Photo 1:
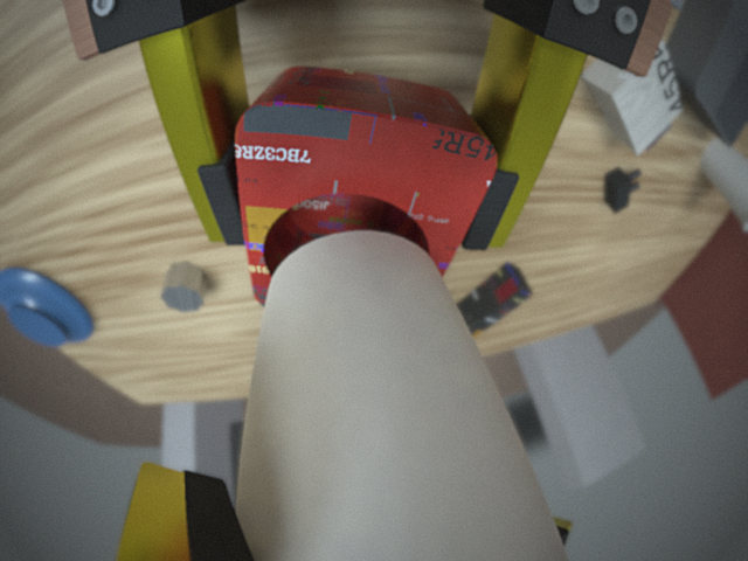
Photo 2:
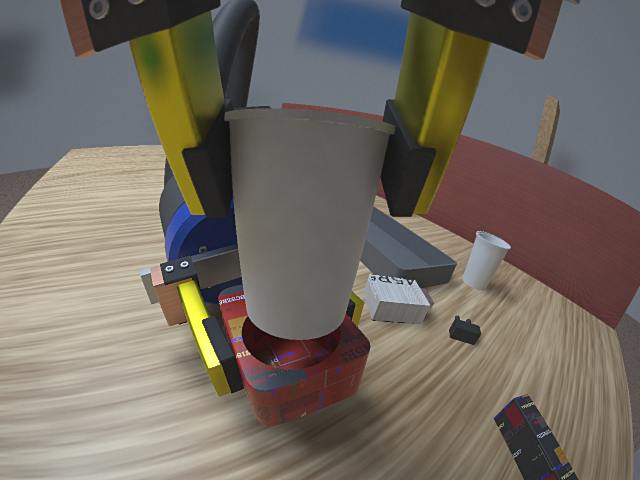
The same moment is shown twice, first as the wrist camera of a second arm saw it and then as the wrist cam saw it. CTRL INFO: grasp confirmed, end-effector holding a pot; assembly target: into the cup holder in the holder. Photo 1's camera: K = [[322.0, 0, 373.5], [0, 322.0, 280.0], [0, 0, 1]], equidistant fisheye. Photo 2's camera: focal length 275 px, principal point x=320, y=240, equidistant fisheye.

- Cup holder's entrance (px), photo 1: x=345, y=262
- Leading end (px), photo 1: x=355, y=300
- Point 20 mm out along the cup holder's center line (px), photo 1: x=343, y=343
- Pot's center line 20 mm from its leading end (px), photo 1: x=368, y=392
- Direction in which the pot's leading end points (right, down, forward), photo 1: [-0.14, -0.71, 0.69]
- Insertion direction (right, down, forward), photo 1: [-0.03, -0.77, 0.64]
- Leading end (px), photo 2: x=296, y=307
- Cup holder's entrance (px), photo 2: x=291, y=329
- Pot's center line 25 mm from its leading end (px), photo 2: x=300, y=241
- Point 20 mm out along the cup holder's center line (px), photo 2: x=290, y=287
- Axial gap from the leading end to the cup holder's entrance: 0.010 m
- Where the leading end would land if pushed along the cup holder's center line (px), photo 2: x=296, y=327
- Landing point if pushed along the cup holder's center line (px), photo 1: x=355, y=262
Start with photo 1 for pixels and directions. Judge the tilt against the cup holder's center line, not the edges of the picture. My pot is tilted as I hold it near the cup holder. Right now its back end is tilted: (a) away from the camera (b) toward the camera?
b
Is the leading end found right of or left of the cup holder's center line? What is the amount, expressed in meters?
0.002 m right
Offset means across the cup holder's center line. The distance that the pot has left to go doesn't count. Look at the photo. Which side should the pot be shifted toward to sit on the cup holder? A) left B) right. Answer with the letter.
A
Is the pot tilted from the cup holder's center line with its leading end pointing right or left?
Left
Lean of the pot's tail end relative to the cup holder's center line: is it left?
No
